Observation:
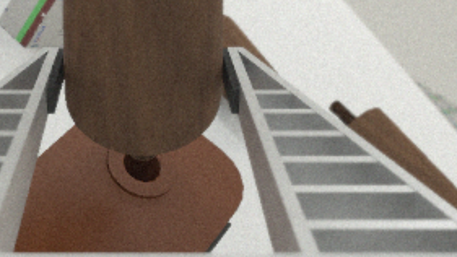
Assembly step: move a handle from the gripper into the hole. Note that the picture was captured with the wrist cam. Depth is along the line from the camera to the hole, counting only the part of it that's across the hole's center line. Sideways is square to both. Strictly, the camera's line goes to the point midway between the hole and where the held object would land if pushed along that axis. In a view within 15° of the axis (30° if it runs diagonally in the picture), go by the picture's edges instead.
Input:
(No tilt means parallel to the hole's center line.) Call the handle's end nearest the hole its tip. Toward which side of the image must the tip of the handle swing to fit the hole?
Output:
Left
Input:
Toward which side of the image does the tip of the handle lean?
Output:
Right
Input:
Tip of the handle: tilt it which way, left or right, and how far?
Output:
16° to the left
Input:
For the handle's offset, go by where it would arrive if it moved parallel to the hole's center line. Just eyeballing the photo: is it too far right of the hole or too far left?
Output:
It's too far left.
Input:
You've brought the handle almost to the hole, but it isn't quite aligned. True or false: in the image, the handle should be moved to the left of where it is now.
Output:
False
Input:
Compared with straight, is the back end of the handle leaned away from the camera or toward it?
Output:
Toward the camera
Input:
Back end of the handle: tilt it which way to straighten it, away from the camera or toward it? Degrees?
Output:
Away from the camera, 11°
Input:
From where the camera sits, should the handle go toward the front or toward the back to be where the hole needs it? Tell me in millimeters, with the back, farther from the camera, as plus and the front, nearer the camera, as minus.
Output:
+5.9 mm
